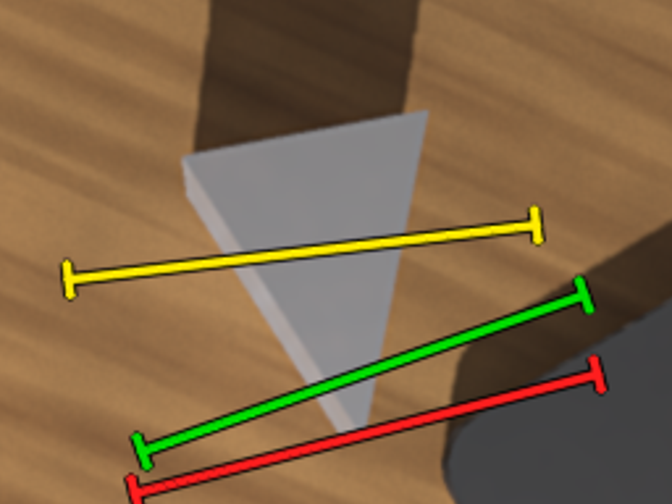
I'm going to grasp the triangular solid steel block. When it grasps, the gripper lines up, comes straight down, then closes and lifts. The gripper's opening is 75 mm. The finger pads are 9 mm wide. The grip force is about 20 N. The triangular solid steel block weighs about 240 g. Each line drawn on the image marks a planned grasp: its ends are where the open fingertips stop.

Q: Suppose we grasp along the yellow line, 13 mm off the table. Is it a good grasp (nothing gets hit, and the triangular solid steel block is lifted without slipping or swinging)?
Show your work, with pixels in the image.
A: Open fingertips: (68, 279) and (536, 225)
Way in: clear.
The fingers overlap it by 25 mm from their tips.
Width at the pads: 27 mm
Once gripped, the pads press on it about 20° from head-on.
Weight: about 240 g
Center of mass: (316, 250), 1 mm horizontally from the middle of where it's gripped
The pads can hold that.
Answer: Yes.
